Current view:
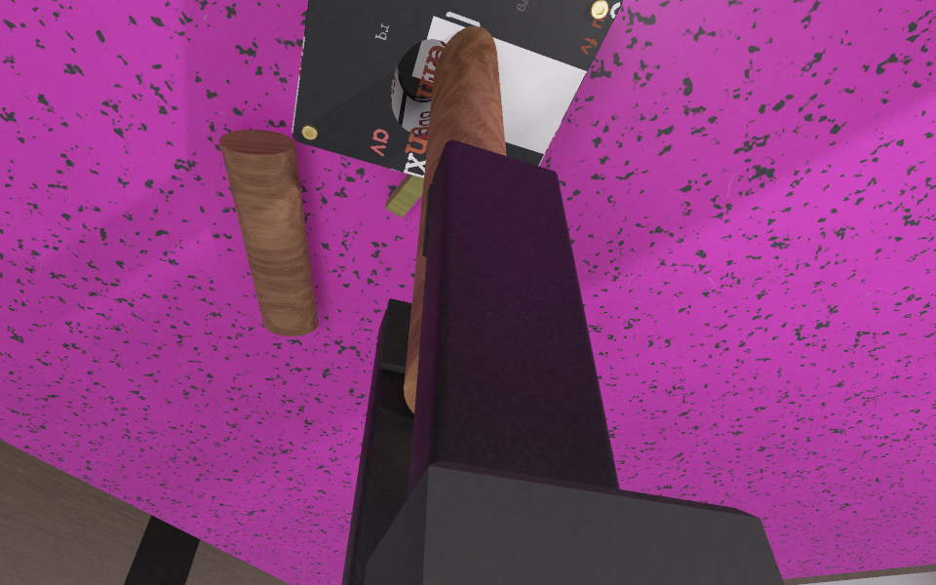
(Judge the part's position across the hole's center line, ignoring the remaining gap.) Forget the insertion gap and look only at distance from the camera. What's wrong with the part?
Too close to the camera.
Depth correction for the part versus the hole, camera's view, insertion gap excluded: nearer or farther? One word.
farther
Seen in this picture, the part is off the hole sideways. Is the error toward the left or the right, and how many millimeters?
Toward the right, 11 mm
